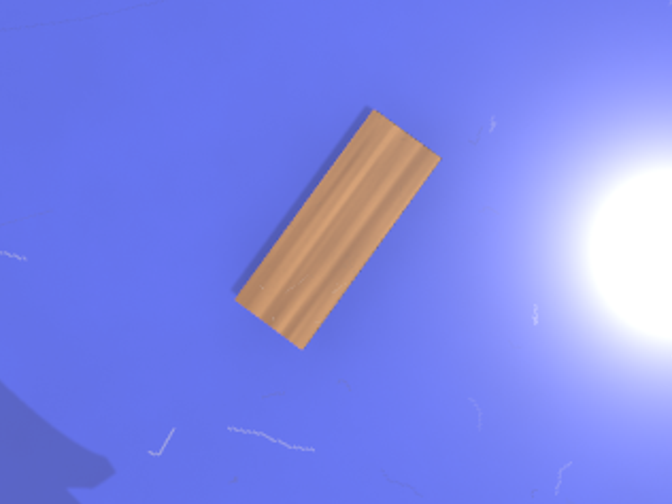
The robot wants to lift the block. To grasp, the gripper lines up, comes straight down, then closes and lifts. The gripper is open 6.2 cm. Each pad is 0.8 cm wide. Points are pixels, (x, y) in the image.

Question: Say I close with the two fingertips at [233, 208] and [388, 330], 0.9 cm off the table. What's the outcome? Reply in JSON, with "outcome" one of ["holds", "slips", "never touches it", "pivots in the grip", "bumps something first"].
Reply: {"outcome": "holds"}
